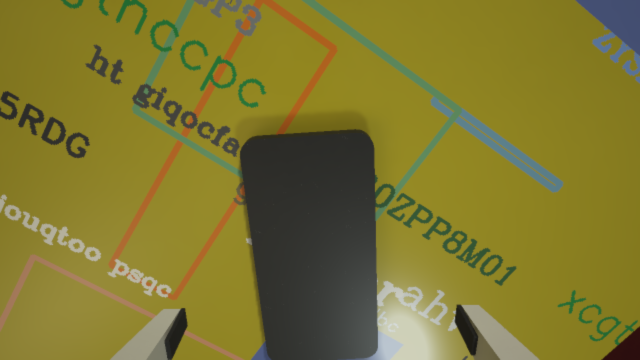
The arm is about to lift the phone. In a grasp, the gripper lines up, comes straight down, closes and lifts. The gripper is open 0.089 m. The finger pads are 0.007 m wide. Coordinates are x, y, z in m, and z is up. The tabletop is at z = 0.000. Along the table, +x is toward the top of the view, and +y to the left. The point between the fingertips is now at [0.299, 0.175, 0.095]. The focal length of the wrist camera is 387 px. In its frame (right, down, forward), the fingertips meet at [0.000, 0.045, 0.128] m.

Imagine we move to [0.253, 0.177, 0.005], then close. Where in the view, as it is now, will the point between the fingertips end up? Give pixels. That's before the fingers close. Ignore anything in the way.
[316, 279]

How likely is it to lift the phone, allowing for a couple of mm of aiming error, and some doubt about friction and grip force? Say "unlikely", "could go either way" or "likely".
likely

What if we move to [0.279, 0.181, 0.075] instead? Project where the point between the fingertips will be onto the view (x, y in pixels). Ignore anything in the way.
[306, 324]
